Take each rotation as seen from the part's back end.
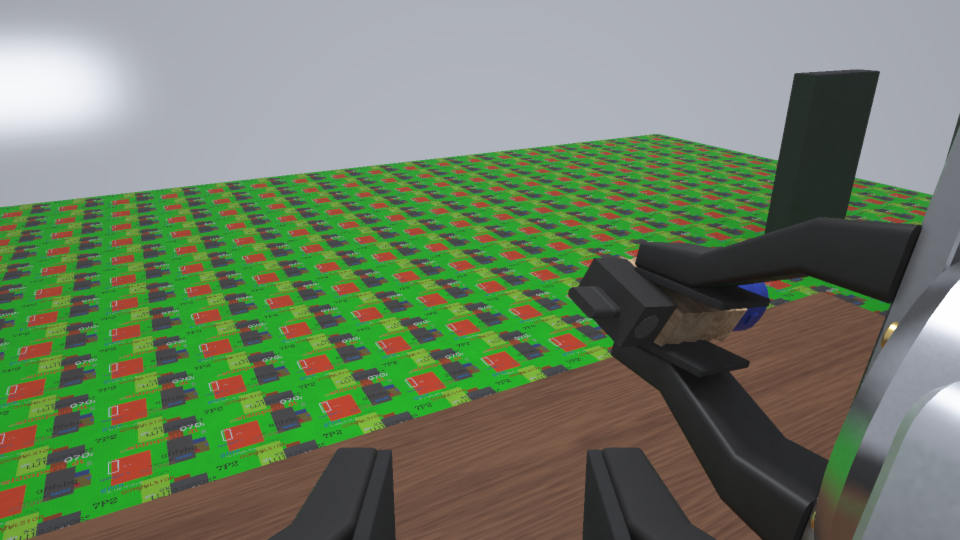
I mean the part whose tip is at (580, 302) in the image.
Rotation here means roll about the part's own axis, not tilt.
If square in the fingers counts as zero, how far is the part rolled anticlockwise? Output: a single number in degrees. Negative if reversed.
18
